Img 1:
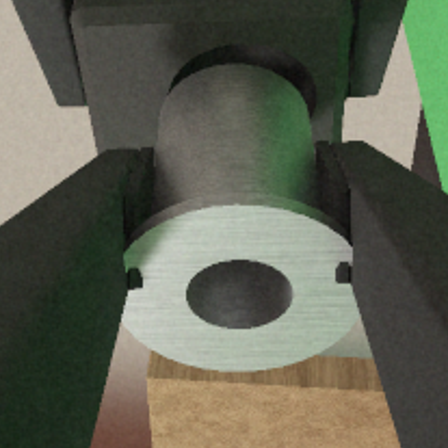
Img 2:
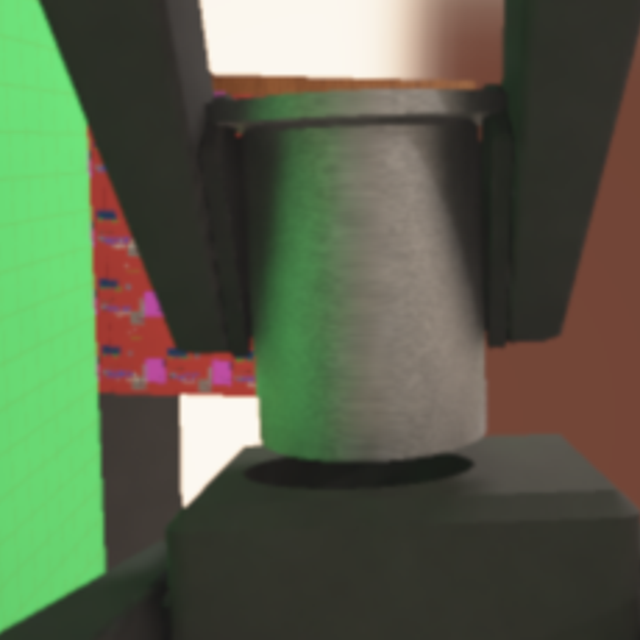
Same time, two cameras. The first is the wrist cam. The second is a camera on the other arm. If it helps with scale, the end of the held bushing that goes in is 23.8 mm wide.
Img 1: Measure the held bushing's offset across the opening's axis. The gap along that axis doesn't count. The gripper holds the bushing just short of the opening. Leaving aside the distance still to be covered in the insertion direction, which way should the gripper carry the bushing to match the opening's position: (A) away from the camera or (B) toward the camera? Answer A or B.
B

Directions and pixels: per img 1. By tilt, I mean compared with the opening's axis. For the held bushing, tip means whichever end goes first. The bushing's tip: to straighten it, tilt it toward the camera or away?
Toward, by 5.5°.

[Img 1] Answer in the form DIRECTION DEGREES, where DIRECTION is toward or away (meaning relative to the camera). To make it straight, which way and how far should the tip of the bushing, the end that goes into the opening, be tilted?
toward 5.5

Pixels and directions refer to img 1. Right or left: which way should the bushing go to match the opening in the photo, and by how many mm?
Right, 1.5 mm

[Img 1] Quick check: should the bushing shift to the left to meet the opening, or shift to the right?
It should shift to the right.
